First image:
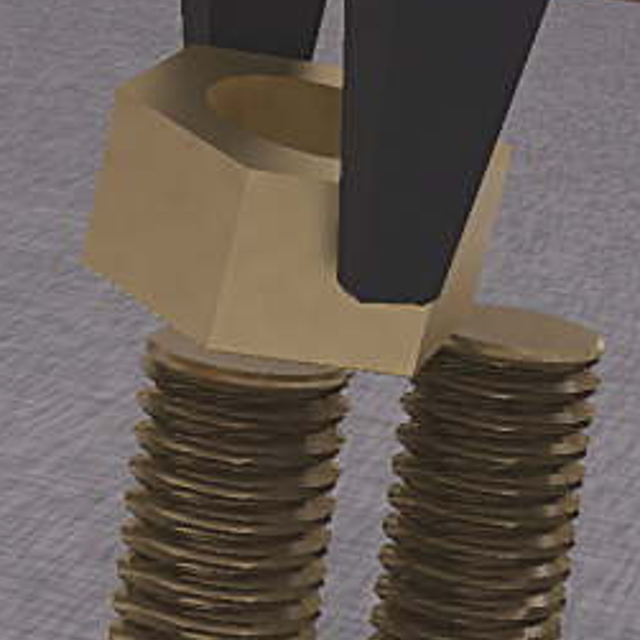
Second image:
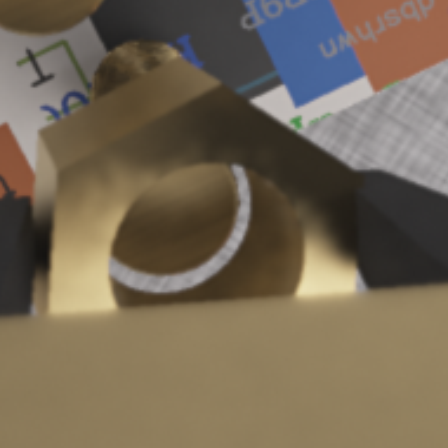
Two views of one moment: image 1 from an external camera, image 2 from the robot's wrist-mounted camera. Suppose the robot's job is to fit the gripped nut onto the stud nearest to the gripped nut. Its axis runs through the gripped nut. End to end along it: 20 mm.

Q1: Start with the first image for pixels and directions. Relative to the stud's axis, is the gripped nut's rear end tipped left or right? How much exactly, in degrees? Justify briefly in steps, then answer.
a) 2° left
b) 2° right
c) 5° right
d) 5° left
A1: Leading end at (277, 290)
20 mm back along its center line: (318, 121)
If it were straight, that would be at (301, 111)
The difference has a component of 17.9 px right
At about 9.28 px/mm, that's 17.9 / 9.28 = 1.9 mm
Its rear end leans asin(1.9 / 20) = 5° that way, so its leading end points left
Final answer: c
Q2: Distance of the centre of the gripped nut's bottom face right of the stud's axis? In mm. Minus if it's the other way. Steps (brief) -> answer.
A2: Leading end at (277, 290), stud at (250, 348)
Gap along the axis ≈ 6.7 mm
Pushed straight on, it lands at (270, 349)
Its miss has a component of 19.6 px right
Scale that way ≈ 9.11 px/mm
Offset = 19.6 / 9.11 = 2.2 mm
Final answer: 2.2
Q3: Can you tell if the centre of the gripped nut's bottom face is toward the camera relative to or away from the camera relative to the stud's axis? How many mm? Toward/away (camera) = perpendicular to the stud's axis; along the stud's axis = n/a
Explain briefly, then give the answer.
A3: The first image: leading end at (277, 290), stud at (250, 348)
The second image: leading end at (166, 208), stud at (162, 206)
Let g be the gap along the axis, d the offset away from the first image's camera, and s the offset to the right in the first image
s ≈ 2.2 mm
In the first image it looks 6.6 mm out along the axis: 0.97 g + 0.23 d = 6.6
In the second image it looks 0.6 mm across the axis (right is positive): -0.89 d + 0.45 s = 0.6
Solving: g = 6.7 mm, d = 0.4 mm
Final answer: 0.4 mm away
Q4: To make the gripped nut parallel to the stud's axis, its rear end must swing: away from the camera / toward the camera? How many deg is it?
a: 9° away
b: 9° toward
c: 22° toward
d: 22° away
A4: a
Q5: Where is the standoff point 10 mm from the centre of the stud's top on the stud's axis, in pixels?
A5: (262, 259)
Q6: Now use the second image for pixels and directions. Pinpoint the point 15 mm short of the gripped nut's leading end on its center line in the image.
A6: (196, 246)
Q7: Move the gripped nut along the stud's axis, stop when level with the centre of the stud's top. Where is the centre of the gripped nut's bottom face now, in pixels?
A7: (164, 192)
